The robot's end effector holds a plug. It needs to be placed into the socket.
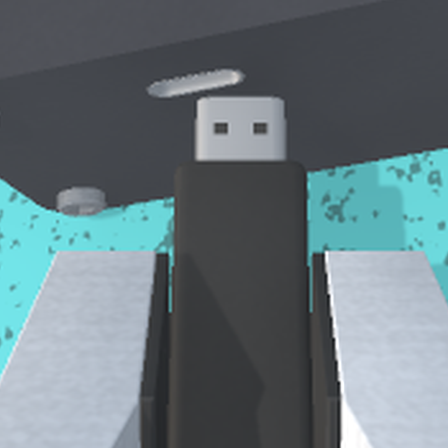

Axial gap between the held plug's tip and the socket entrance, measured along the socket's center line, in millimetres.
1.7 mm
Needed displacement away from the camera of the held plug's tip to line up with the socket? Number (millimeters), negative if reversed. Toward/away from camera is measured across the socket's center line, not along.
-1.0
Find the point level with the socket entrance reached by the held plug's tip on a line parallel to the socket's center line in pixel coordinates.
x=239, y=84
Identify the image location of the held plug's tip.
x=240, y=100
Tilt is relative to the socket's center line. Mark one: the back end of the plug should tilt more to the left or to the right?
right
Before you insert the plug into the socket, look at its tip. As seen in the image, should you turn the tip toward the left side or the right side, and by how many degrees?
The left side, 4 degrees
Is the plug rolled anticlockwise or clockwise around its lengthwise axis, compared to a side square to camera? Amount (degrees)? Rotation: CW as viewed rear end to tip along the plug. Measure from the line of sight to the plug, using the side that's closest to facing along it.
0°
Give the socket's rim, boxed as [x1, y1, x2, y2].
[151, 70, 240, 95]
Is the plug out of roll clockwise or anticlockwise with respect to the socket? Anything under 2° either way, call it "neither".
Clockwise
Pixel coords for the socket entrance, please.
x=195, y=83
